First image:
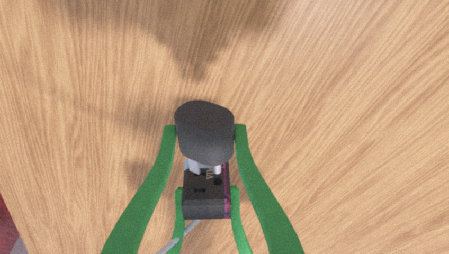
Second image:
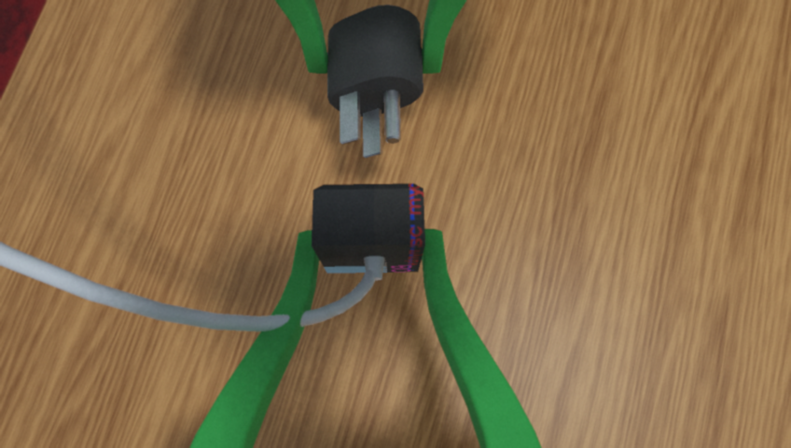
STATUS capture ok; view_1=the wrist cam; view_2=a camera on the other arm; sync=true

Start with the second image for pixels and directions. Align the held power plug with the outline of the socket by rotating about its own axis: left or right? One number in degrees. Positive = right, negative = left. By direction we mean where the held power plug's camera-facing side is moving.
30
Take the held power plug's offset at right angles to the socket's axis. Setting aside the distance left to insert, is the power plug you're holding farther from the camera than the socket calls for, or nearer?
Nearer
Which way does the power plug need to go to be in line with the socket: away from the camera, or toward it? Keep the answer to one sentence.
It needs to go away from the camera.
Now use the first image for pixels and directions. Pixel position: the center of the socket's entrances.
(208, 181)
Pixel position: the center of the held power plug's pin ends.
(208, 167)
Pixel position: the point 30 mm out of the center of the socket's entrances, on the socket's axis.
(205, 148)
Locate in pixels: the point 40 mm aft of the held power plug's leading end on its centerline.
(203, 115)
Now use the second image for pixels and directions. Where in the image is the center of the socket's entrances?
(374, 199)
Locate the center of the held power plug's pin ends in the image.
(376, 145)
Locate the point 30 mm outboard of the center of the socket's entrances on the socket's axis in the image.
(373, 109)
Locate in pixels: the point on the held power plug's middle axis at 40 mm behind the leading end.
(373, 31)
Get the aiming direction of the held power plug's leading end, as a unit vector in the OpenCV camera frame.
[0.03, 0.96, -0.28]
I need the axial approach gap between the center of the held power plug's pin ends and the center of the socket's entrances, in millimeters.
16.3 mm
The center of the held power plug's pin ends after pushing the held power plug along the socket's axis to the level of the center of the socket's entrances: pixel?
(376, 196)
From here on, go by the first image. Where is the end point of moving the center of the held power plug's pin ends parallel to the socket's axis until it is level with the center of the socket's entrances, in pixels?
(209, 184)
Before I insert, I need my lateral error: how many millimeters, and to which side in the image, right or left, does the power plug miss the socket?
0.7 mm, right
